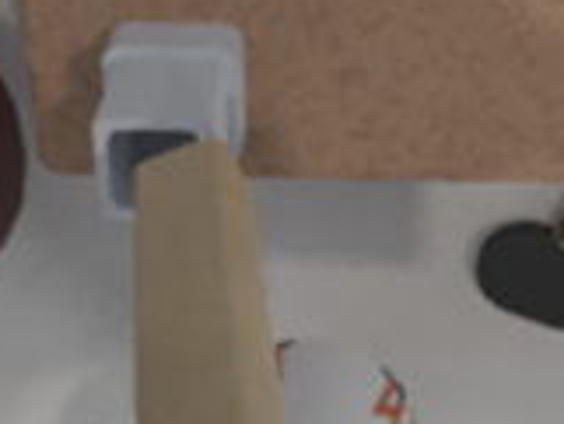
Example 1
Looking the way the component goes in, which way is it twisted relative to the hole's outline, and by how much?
Counterclockwise, 21°
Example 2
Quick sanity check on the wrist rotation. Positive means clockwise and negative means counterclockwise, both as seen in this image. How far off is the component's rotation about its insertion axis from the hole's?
-21°
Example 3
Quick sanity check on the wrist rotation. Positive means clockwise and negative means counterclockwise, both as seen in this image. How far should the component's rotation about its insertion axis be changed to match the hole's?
21°
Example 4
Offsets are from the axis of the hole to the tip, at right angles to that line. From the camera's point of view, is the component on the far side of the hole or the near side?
The near side
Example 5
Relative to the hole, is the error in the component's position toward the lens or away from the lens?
Toward the lens
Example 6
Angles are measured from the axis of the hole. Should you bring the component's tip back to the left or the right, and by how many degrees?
The right, 9°
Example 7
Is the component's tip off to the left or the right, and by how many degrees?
The left, 9°
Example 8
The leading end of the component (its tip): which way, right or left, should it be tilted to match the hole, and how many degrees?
Right, 9°
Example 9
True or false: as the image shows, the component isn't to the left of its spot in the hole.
True
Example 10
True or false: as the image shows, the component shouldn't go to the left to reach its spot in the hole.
False
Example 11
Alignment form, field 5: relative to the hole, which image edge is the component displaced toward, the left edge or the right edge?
Right edge
